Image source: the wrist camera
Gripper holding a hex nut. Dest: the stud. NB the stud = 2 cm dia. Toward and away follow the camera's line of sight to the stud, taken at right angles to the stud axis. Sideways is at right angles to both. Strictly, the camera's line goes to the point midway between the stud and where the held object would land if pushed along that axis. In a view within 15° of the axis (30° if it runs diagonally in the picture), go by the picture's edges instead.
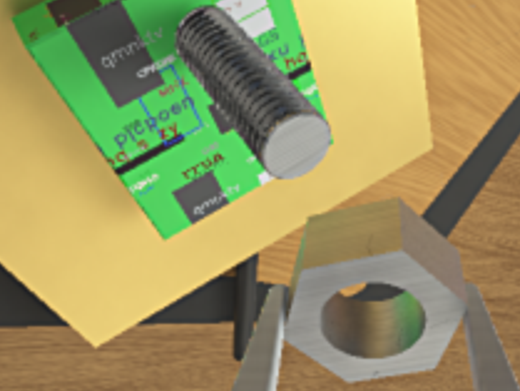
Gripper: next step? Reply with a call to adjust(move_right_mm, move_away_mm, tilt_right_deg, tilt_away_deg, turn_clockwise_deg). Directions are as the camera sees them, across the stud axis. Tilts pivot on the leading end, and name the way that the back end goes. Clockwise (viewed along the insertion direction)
adjust(3.9, -2.5, 23, 24, 0)
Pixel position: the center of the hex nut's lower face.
(371, 266)
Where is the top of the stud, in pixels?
(298, 148)
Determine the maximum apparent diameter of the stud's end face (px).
74
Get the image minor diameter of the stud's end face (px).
53
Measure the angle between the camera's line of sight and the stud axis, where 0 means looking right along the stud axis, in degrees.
45
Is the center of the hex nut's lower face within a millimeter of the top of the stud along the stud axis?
No
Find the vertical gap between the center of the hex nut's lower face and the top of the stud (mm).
38.6
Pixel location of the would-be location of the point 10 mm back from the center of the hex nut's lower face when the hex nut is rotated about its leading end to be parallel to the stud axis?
(397, 298)
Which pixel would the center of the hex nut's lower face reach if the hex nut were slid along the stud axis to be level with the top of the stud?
(290, 164)
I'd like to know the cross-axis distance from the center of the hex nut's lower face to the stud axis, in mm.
4.6
